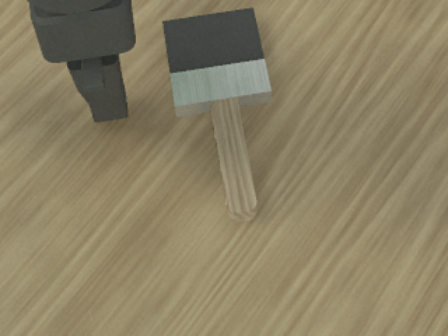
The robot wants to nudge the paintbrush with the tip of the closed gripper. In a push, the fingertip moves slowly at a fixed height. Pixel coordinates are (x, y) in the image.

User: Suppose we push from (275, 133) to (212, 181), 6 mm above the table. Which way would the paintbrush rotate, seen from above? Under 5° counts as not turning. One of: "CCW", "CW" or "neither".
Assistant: CW

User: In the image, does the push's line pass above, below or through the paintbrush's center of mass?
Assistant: Below it

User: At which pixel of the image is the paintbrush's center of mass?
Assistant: (221, 89)

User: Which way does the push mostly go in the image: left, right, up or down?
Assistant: left
